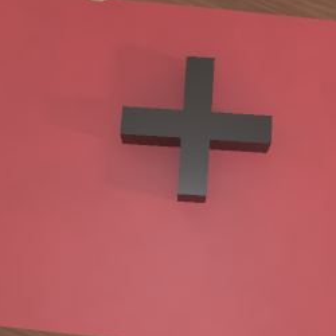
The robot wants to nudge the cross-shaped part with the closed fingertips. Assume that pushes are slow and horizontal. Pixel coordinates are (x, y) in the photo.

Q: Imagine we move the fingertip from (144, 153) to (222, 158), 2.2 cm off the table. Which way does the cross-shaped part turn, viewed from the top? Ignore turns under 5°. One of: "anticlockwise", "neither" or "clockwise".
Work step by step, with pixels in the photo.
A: In the photo, it goes mostly right.
The center of mass is at (195, 130).
The push's line passes below the center of mass.
Pushing right, below the center of mass, turns it counterclockwise.
Answer: anticlockwise
